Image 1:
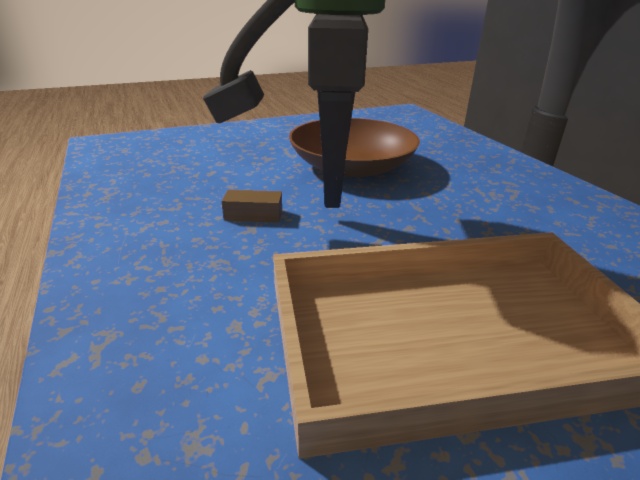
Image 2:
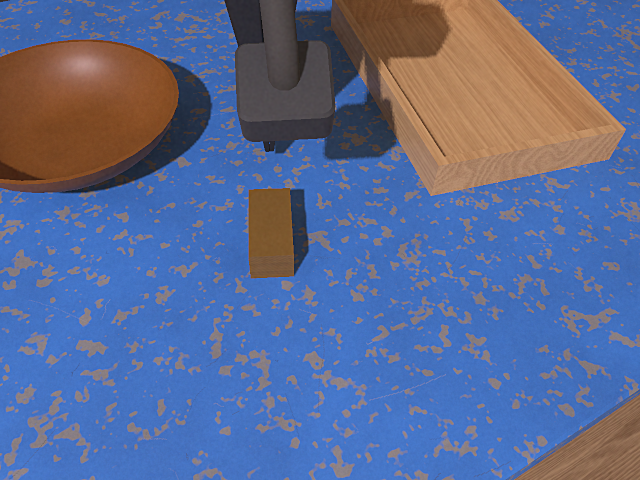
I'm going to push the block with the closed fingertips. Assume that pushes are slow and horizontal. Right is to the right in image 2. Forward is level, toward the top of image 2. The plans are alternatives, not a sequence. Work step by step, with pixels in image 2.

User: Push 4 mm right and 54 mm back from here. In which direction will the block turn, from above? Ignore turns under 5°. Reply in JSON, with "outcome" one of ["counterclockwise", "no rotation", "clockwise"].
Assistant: Center of mass: (270, 231)
Path: (269, 145) to (271, 204)
Looking along the push, its line passes 1 mm left of the center of mass.
That leaves almost no lever to turn it.
Answer: {"outcome": "no rotation"}

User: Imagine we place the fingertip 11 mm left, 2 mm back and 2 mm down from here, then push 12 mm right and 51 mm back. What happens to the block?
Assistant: Center of mass: (270, 231)
Path: (252, 149) to (265, 205)
The line of the push goes through the center of mass.
That leaves almost no lever to turn it.
Answer: It slides along with almost no turn.

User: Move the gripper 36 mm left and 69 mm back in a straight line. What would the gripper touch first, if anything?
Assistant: Path of the gripper's tip: (269, 145) to (201, 221)
Height above the table: 12 mm to 12 mm
Nothing is in the way.
Answer: Nothing
